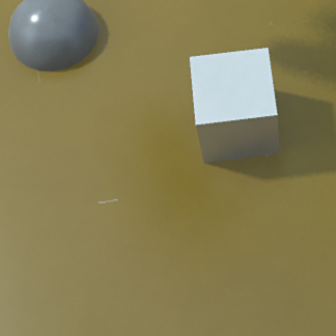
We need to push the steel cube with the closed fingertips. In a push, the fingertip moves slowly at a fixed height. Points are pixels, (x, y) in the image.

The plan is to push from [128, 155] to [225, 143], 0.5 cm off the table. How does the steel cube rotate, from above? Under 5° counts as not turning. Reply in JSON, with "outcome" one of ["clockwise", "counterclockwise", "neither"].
{"outcome": "counterclockwise"}
